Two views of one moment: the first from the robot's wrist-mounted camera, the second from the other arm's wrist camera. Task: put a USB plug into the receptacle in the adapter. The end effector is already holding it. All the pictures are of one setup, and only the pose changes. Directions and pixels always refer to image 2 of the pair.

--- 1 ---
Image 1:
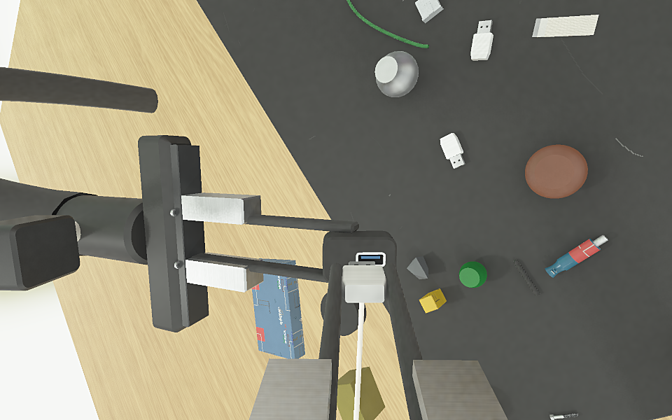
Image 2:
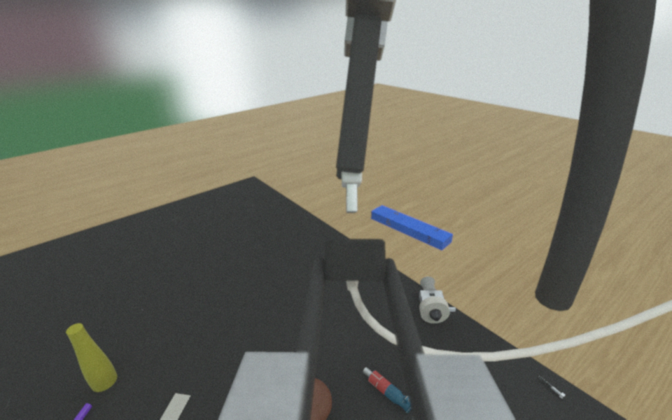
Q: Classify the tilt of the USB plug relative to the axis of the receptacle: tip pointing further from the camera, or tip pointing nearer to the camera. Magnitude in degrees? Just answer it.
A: 3 deg further

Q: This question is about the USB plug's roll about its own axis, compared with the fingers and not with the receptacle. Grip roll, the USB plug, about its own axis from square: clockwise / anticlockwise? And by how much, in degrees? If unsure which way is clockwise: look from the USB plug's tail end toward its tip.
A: 0 deg

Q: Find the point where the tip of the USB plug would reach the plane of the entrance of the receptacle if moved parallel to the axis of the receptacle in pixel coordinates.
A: [351, 239]

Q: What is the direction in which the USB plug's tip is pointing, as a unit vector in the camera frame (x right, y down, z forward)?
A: [0.01, 1.00, -0.06]

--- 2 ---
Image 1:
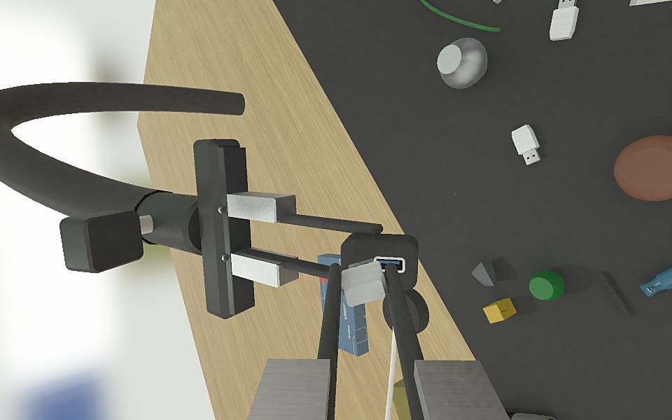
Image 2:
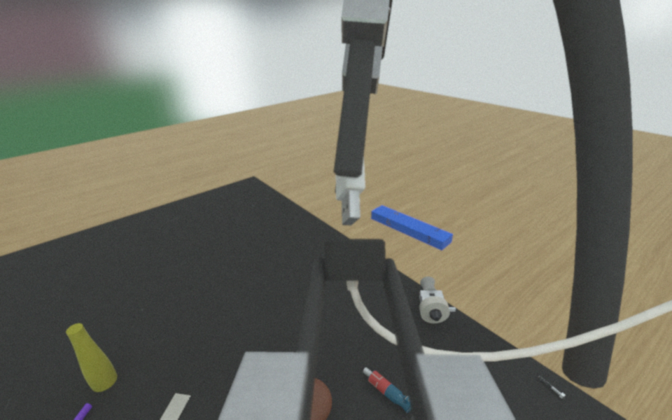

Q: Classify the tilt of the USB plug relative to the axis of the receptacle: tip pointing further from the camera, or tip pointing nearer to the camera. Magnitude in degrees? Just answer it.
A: 12 deg nearer

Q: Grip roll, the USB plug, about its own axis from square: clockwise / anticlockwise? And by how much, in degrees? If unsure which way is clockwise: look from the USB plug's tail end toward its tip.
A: 16 deg anticlockwise

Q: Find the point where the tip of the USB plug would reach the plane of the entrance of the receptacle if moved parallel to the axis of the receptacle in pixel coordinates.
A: [350, 239]

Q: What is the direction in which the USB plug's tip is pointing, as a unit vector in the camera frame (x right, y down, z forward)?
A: [0.02, 0.95, -0.31]

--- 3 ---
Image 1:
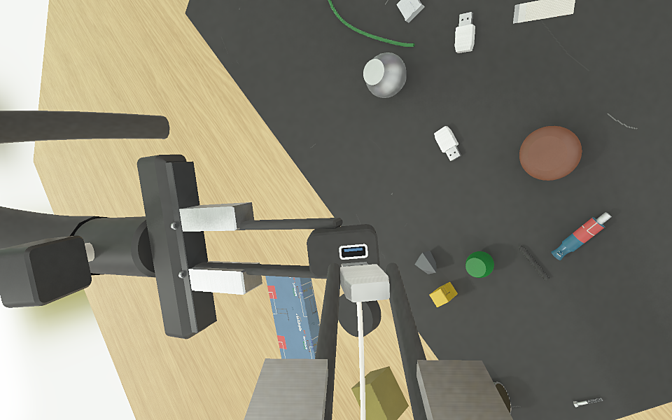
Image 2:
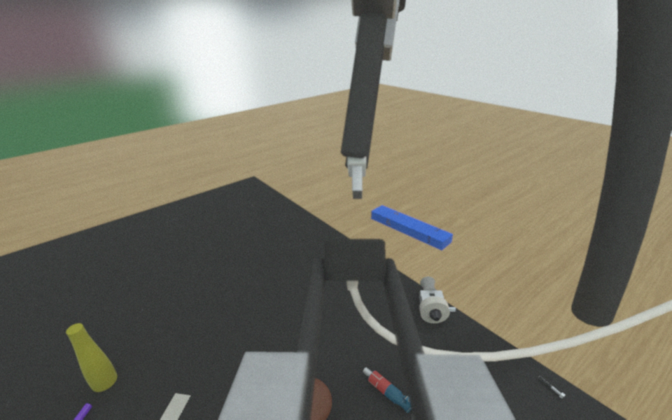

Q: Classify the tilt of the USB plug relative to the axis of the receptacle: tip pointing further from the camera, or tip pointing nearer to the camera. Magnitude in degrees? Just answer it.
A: 10 deg nearer

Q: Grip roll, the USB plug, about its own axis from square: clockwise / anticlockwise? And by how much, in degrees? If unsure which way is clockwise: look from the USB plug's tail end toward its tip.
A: 2 deg anticlockwise

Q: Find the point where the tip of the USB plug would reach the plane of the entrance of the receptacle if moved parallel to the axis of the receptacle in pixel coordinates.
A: [357, 240]

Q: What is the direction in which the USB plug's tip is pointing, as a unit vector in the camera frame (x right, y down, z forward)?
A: [0.00, 0.96, -0.28]

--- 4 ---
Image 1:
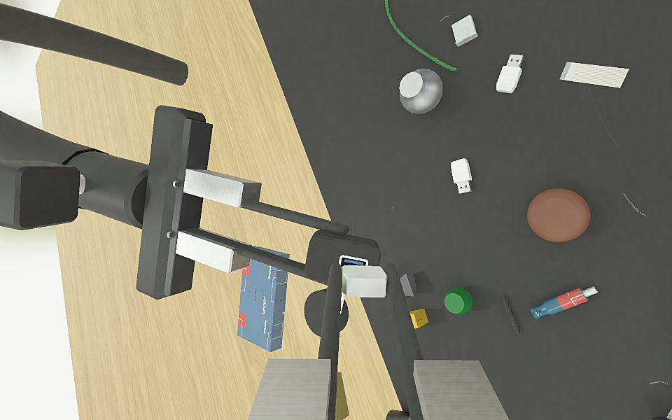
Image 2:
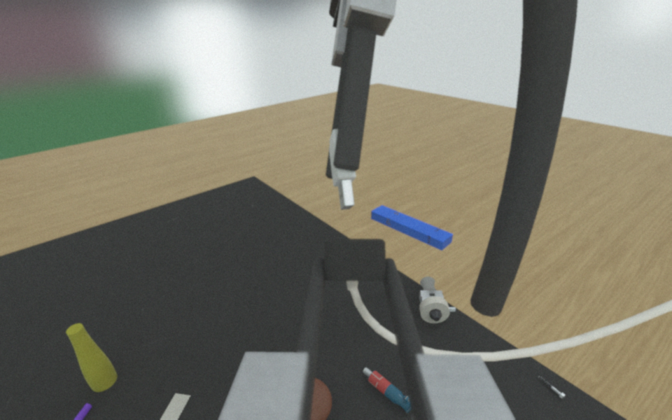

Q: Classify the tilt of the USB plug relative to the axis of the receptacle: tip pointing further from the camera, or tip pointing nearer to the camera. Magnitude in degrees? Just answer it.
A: 1 deg nearer

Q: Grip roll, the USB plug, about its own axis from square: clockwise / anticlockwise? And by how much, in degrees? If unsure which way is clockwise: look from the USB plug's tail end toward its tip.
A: 2 deg clockwise

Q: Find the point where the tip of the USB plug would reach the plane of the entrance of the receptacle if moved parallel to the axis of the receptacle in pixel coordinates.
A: [347, 240]

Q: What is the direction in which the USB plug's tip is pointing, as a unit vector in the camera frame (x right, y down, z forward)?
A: [0.12, 0.98, -0.13]
